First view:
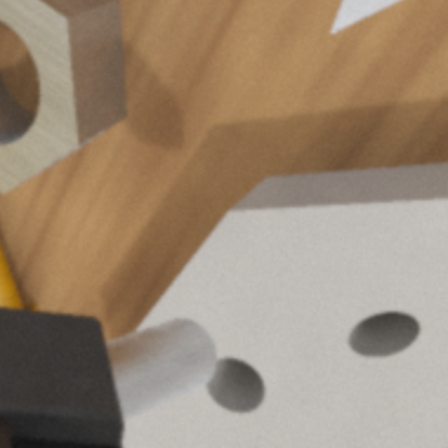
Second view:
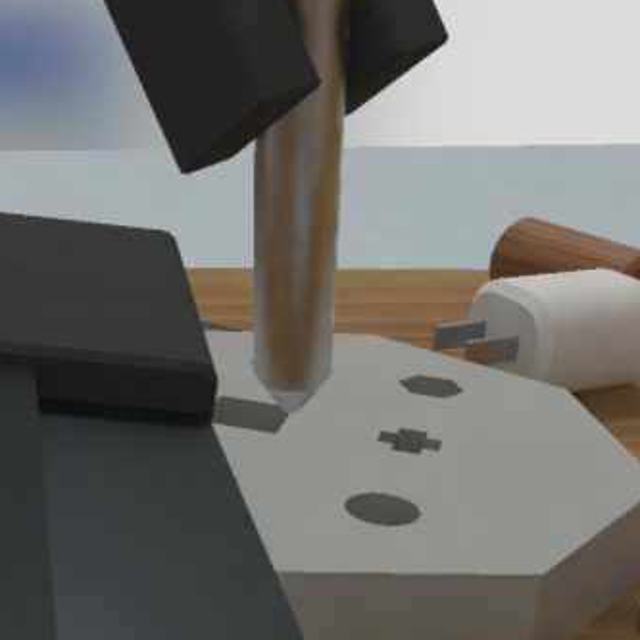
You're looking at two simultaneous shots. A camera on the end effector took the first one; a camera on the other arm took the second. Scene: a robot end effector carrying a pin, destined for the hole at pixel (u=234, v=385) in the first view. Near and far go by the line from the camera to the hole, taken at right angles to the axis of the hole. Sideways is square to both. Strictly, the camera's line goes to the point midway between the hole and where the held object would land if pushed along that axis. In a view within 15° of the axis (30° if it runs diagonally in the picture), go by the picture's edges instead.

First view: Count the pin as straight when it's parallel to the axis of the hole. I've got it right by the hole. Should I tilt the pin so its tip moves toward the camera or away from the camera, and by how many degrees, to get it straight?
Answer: Tip toward the camera, 7°
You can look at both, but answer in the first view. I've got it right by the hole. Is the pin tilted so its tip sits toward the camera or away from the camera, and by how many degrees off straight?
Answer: Tip away from the camera, 7°
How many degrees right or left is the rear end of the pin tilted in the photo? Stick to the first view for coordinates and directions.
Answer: 14° left.
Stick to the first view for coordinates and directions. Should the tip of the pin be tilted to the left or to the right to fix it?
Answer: The tip should be tilted to the left.
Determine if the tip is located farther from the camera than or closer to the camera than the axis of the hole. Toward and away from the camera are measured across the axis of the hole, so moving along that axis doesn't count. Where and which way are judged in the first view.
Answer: Closer
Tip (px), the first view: (206, 345)
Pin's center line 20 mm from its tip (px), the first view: (139, 372)
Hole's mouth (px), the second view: (382, 509)
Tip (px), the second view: (291, 406)
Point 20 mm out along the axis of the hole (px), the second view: (396, 400)
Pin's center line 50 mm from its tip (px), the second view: (299, 105)
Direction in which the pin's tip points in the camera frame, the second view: [0.06, 0.78, 0.62]
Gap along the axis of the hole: 22.3 mm
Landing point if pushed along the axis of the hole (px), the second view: (278, 533)
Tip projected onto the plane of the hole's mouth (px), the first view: (254, 291)
